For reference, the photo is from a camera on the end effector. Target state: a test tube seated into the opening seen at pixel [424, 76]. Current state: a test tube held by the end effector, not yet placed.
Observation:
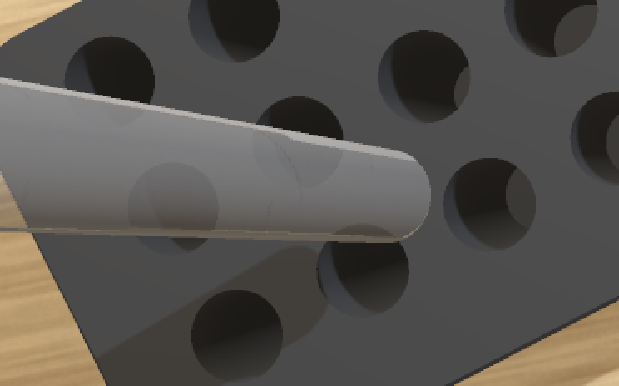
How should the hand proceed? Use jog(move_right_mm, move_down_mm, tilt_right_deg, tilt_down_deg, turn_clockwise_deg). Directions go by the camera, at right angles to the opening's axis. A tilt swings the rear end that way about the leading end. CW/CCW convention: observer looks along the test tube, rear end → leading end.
jog(0.1, -14.3, 11, 5, 0)
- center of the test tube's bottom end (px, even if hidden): (392, 196)
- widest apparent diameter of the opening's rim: 94 px
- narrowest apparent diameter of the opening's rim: 92 px
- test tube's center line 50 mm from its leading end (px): (70, 162)
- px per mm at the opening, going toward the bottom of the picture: 8.1
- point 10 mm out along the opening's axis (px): (401, 71)
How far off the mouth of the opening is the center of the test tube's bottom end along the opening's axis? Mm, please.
Hard to tell when looking along the axis: roughly 11 to 27 mm. A side view would settle it.
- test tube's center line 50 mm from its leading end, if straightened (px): (196, 218)
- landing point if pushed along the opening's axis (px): (422, 193)
